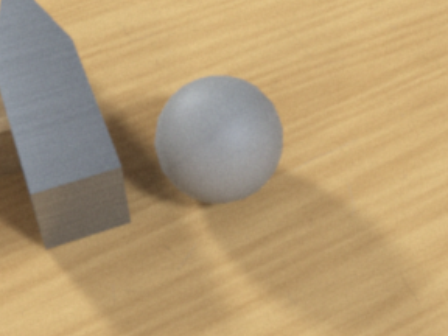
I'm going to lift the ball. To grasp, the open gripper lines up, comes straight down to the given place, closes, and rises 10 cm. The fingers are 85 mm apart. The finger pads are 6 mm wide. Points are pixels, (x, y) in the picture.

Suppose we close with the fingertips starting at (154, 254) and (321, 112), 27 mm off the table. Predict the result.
A finger catches its edge, and pushes it aside.
